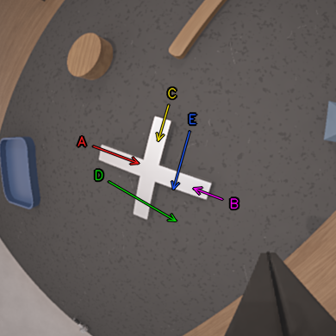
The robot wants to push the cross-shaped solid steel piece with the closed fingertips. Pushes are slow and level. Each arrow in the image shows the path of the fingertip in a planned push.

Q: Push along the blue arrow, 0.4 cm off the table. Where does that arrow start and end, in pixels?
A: From [189, 131] to [173, 188]

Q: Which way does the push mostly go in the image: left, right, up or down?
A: down

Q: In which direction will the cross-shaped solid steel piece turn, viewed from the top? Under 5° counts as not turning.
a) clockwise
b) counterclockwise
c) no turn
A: a
